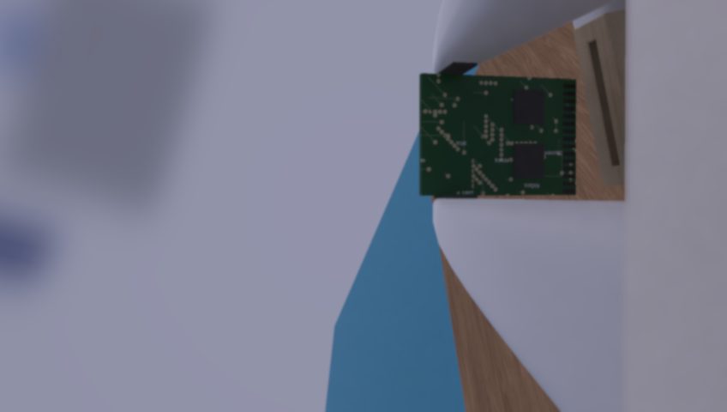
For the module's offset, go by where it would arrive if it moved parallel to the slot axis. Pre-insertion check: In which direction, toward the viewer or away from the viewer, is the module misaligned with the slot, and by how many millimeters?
Away from the viewer, 6.2 mm
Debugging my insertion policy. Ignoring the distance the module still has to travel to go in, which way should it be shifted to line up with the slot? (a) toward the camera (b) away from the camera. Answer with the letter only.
a
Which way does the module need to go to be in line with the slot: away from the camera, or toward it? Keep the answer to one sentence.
It needs to go toward the camera.
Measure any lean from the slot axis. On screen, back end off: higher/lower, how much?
Higher, 12°
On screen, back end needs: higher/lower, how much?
Lower, 12°
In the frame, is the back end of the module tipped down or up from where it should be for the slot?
up
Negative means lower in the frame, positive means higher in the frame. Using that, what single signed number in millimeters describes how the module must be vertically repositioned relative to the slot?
+6.9 mm
